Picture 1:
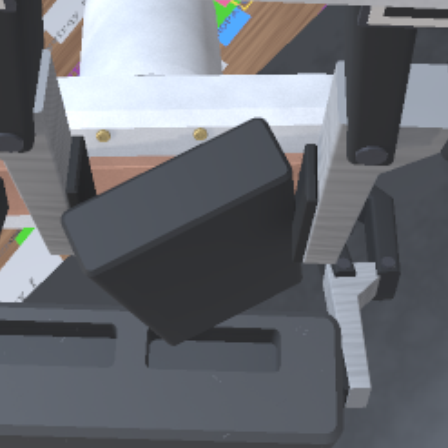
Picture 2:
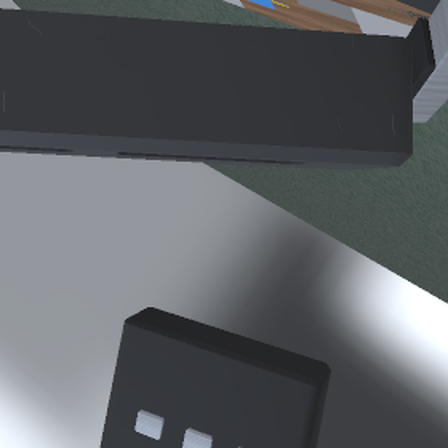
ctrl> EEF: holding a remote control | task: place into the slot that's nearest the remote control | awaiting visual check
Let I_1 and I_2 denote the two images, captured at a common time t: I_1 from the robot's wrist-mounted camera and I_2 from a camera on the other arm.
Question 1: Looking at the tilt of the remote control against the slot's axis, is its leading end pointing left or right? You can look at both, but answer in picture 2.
Right
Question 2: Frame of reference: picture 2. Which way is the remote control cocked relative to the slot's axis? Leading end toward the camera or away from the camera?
Toward
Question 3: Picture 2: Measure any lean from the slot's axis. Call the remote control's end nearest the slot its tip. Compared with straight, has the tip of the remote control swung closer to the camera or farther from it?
closer
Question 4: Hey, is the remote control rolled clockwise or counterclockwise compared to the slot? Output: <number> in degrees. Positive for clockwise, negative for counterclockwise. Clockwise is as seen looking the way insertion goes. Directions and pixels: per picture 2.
-27
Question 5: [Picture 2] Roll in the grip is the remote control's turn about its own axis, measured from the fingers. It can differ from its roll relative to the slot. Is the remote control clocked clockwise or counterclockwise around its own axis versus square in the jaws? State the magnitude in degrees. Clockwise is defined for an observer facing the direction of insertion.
Counterclockwise, 28°
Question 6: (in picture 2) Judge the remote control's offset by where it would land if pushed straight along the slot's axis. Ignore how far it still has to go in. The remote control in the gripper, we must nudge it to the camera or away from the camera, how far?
Away from the camera, 4 mm.
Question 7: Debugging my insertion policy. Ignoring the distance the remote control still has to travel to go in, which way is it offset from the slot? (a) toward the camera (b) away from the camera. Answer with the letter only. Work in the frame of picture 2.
a
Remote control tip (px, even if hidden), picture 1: (227, 293)
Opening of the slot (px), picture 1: (213, 348)
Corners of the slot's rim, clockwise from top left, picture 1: (147, 324), (280, 328), (280, 373), (144, 368)
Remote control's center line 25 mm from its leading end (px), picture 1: (216, 272)
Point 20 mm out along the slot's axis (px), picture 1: (214, 327)
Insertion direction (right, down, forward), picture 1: [-0.04, 0.43, 0.90]
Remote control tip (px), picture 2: (226, 340)
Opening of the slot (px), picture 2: (214, 158)
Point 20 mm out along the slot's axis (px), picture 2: (210, 261)
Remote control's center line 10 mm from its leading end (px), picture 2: (216, 393)
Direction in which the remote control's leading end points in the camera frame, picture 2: [0.19, -0.98, 0.02]
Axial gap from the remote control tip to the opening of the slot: 34 mm
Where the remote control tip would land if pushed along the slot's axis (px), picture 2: (233, 158)
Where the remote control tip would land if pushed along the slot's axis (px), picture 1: (224, 333)
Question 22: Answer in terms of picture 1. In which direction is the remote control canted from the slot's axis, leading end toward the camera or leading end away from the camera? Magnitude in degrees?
Away, 9°
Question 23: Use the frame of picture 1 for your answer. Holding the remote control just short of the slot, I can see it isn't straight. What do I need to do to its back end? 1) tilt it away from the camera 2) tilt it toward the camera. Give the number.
1
